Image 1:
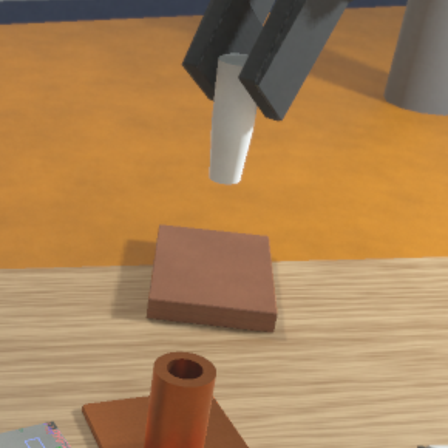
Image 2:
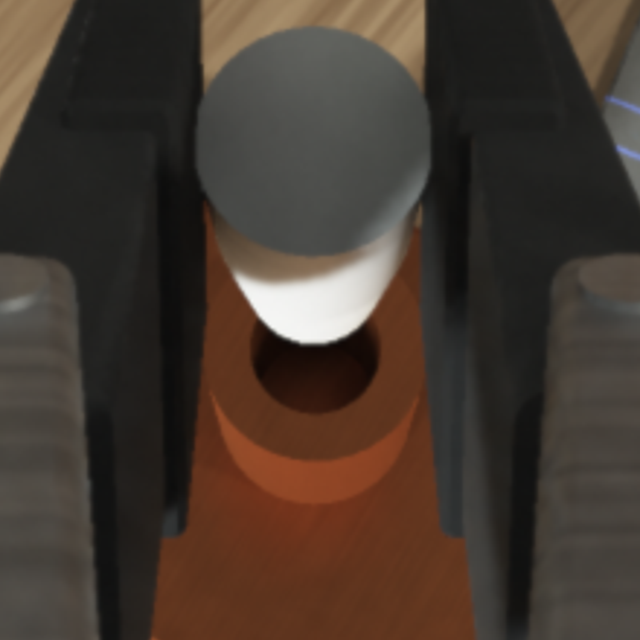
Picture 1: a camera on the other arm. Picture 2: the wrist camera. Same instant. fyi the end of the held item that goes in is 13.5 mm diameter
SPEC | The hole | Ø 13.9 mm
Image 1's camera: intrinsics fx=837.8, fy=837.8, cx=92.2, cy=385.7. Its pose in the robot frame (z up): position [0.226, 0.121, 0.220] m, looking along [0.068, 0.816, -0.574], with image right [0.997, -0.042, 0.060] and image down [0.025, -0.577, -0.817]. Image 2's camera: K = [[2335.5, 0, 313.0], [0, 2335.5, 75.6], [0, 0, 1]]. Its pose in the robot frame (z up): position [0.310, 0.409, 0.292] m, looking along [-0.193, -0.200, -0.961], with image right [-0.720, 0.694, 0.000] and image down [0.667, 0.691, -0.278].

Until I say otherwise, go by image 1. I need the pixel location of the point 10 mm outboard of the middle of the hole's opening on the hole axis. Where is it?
(188, 346)
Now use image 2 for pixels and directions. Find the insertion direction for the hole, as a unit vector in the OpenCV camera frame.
[0.00, 0.28, 0.96]
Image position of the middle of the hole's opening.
(315, 348)
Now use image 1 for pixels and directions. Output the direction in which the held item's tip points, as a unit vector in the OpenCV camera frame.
[-0.05, 0.81, 0.59]
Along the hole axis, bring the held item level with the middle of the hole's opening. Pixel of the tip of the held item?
(195, 362)
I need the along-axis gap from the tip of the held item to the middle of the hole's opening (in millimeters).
73.0
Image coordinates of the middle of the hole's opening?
(185, 368)
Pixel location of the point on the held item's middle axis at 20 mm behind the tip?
(233, 118)
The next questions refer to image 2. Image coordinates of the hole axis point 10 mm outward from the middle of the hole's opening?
(315, 332)
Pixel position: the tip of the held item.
(314, 275)
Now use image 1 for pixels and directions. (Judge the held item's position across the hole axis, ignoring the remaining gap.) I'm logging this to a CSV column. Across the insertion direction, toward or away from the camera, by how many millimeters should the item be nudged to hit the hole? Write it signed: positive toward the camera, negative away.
5.6
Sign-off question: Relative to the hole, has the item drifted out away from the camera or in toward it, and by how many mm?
Out away from the camera, 5.6 mm
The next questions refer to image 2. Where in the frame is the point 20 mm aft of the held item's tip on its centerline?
(313, 211)
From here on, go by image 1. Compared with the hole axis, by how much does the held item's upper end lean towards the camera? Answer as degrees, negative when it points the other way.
1
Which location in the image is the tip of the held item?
(224, 178)
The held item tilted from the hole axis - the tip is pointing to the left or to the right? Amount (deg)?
0°
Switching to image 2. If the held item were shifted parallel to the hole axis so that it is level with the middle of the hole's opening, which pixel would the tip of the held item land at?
(313, 411)
